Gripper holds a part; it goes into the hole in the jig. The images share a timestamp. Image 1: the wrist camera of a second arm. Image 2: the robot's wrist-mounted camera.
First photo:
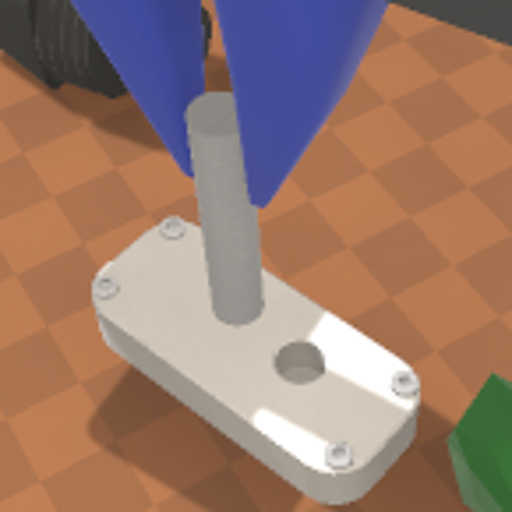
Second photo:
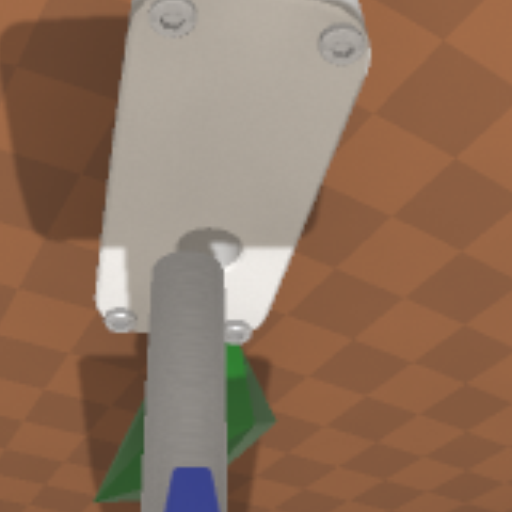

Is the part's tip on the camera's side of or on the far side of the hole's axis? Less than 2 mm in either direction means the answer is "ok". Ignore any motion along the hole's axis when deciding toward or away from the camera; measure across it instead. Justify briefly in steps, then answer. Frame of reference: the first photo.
The first photo: leading end at (238, 304), hole at (300, 360)
The second photo: leading end at (188, 274), hole at (209, 252)
Let g be the gap along the axis, d the offset away from the first photo's camera, and s the offset to the right in the first photo
s ≈ -12.8 mm
In the first photo it looks 12.3 mm out along the axis: 0.55 g + 0.83 d + 0.04 s = 12.3
In the second photo it looks 3.5 mm out along the axis: 0.75 g - 0.37 d + 0.55 s = 3.5
Solving: g = 16.3 mm, d = 4.6 mm
Answer: Far side

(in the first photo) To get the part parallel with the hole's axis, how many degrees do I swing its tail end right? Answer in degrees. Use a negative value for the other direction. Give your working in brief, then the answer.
Leading end at (238, 304)
50 mm back along its center line: (220, 138)
If it were straight, that would be at (220, 138)
The difference has a component of 0.0 px left
At about 5.64 px/mm, that's 0.0 / 5.64 = 0.0 mm
Its tail end leans asin(0.0 / 50) = 0° that way
Answer: 0

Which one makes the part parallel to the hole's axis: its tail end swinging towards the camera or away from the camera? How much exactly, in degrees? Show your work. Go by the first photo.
If it were straight, the part would be seen about 36° from end-on
It's seen about 36° from end-on
Its tail end leans 36 - 36 = 0°
Answer: 0 degrees
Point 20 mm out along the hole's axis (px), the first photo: (298, 308)
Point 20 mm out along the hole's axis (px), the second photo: (209, 342)
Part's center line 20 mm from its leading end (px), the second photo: (186, 384)
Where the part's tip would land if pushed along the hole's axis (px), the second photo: (189, 200)
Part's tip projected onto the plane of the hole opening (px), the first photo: (242, 347)
